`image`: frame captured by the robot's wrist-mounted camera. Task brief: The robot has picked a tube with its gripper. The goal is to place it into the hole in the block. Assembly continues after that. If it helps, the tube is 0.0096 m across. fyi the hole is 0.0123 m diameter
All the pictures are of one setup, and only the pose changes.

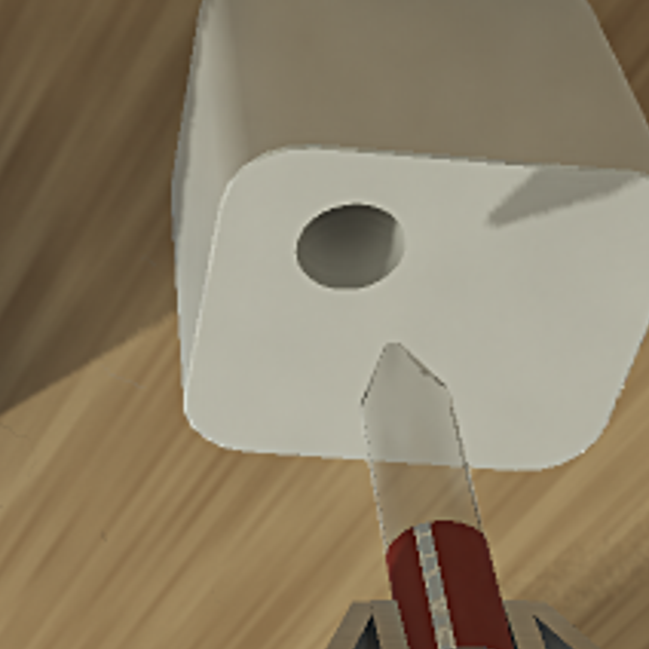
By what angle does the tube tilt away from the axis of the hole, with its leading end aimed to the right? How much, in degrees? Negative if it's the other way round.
0
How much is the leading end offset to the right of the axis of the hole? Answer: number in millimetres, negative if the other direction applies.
2.3
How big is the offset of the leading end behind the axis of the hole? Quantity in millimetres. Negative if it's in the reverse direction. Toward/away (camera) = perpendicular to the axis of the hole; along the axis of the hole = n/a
6.4

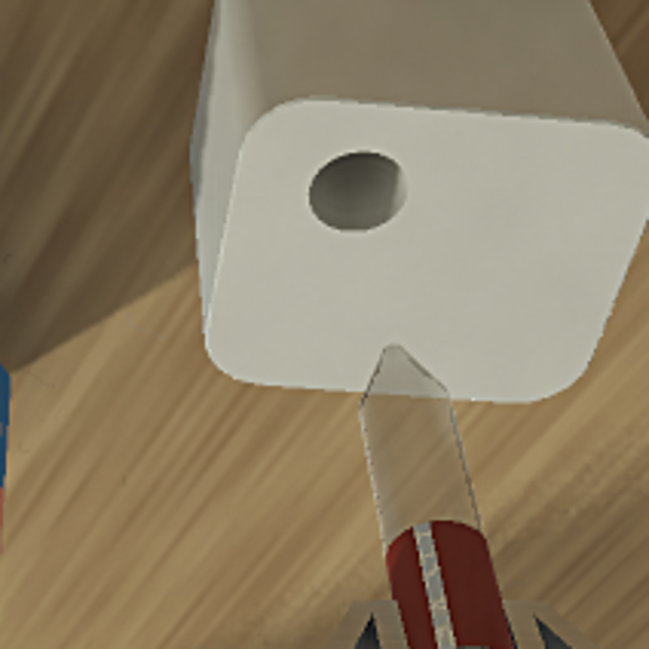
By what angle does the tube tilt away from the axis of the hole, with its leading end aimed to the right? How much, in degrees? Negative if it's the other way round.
0
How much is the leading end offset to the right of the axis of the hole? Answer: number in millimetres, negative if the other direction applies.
0.0
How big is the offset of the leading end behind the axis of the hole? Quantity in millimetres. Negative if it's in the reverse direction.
0.0

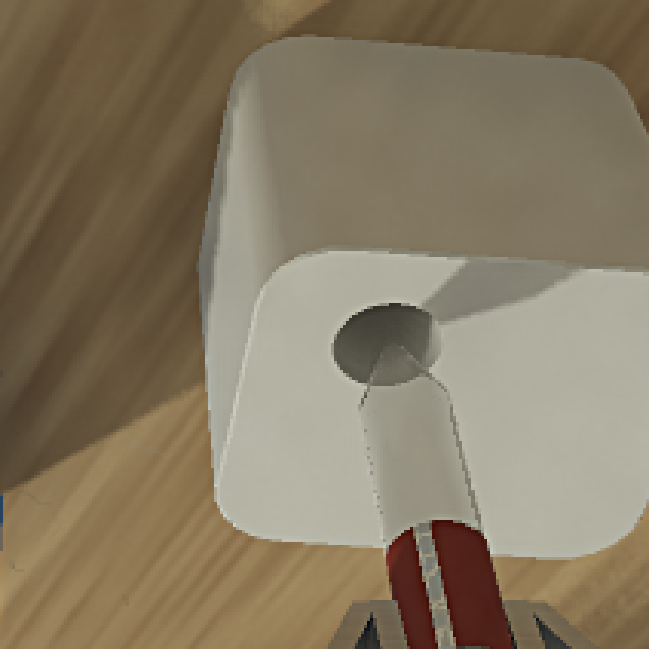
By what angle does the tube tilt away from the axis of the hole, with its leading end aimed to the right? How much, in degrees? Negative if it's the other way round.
0
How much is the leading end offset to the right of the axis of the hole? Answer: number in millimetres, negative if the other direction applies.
0.4
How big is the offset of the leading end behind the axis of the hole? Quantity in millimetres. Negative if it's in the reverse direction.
-1.1

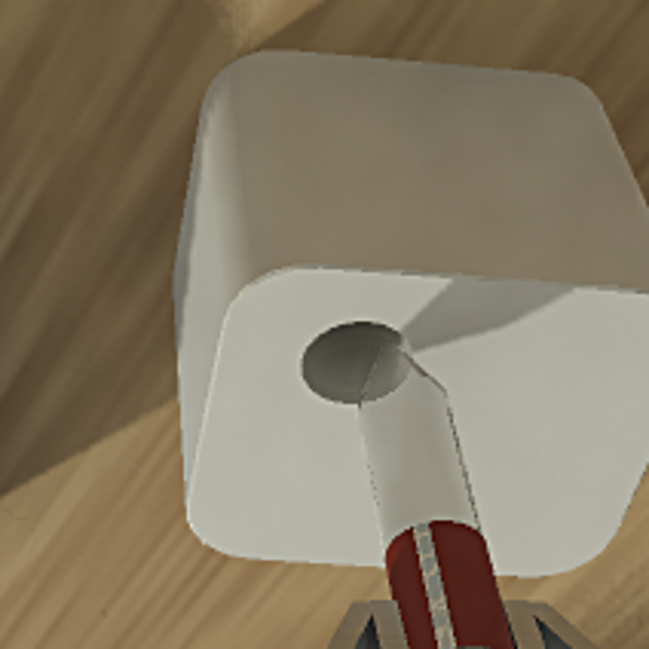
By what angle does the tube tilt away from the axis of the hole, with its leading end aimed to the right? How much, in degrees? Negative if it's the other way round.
0
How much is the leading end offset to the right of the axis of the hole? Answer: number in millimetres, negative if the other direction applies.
3.8
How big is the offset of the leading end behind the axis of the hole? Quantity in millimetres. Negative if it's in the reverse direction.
-0.9
